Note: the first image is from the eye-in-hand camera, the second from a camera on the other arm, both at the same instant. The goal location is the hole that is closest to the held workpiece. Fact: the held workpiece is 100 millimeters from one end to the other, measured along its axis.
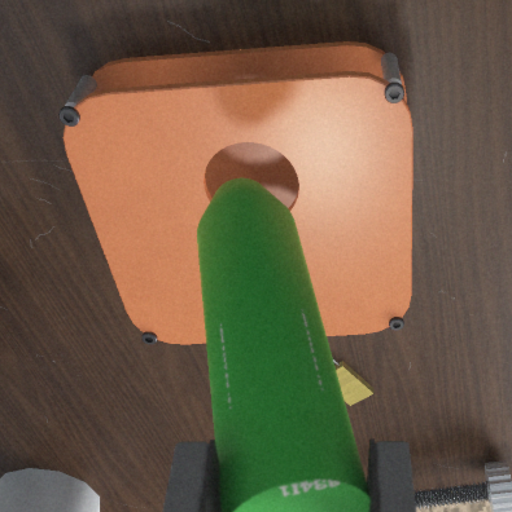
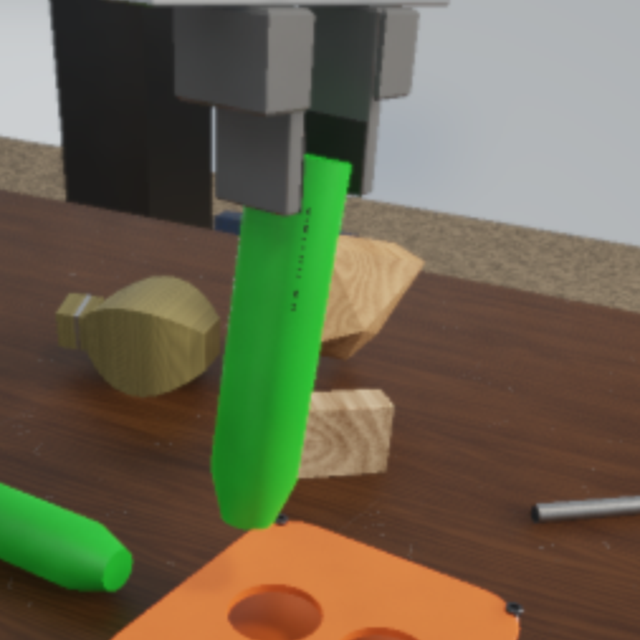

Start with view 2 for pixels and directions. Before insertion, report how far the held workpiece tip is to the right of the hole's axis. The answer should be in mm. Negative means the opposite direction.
-9.5

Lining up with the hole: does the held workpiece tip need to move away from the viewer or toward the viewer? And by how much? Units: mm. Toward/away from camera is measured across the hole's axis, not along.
toward, 7.6 mm

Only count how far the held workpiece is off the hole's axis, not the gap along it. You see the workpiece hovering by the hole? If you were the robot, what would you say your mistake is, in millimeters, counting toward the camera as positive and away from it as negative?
-7.6 mm

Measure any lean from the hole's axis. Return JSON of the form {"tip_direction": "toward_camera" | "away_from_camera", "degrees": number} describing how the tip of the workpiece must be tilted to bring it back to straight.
{"tip_direction": "away_from_camera", "degrees": 9}

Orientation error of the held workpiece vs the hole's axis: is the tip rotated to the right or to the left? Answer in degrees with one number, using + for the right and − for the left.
-6
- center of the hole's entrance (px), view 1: [251, 186]
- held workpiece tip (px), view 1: [241, 203]
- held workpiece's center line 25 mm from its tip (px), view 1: [251, 258]
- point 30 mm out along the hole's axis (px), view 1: [243, 242]
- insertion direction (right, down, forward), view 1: [-0.01, -0.70, 0.71]
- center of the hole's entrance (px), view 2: [275, 612]
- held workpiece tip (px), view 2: [247, 519]
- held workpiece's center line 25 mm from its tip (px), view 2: [259, 439]
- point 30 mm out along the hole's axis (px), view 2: [279, 531]
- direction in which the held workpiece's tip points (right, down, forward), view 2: [-0.17, 0.89, 0.42]
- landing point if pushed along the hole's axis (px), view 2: [245, 596]
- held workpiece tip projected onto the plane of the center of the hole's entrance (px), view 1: [249, 150]
